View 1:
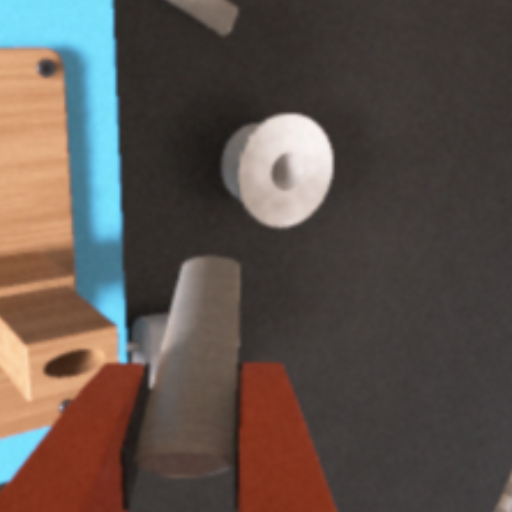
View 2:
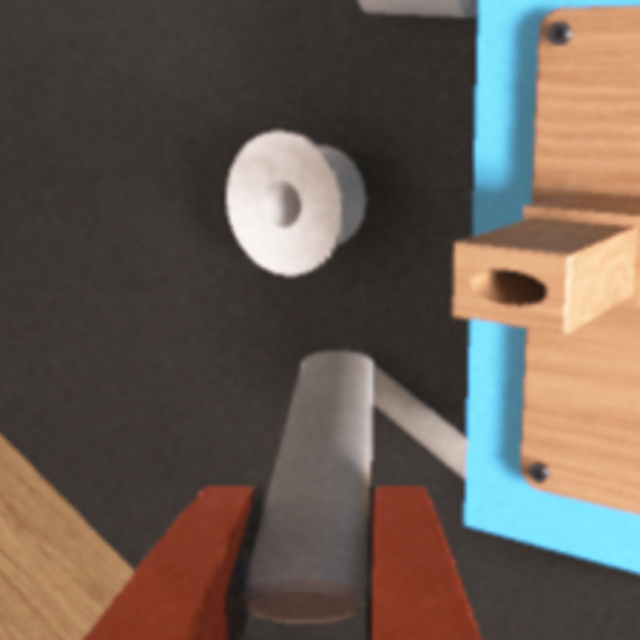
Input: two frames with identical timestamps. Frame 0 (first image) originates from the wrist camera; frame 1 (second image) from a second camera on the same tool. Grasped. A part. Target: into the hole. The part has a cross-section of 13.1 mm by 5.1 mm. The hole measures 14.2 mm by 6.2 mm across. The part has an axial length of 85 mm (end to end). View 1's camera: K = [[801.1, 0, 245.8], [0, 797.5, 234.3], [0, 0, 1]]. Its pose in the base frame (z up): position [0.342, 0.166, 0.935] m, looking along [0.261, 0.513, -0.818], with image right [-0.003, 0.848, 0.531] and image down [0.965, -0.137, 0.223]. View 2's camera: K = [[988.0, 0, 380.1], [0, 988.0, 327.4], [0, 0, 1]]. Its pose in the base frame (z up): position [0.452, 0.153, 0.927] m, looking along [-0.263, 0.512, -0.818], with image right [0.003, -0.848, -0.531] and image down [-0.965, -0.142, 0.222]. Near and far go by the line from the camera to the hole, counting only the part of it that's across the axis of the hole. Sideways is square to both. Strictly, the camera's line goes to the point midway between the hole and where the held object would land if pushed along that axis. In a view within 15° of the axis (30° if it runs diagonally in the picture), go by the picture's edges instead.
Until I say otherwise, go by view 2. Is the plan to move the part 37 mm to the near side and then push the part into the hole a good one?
No. Swing the part's tail end 14.7° toward the top of the picture and 28.8° to the far side, pivoting on its leading end. Then make that move, and slide it straight in.
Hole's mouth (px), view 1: (74, 363)
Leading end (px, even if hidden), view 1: (211, 265)
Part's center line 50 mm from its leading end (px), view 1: (199, 354)
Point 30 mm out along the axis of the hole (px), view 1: (131, 419)
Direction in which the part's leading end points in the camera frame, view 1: [0.00, -0.26, 0.97]
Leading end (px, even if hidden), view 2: (337, 362)
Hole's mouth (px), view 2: (508, 287)
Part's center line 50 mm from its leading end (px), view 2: (322, 471)
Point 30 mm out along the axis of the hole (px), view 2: (418, 327)
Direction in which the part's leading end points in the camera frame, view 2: [0.00, -0.26, 0.97]
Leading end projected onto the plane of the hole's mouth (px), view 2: (347, 358)
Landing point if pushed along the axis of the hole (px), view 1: (204, 262)
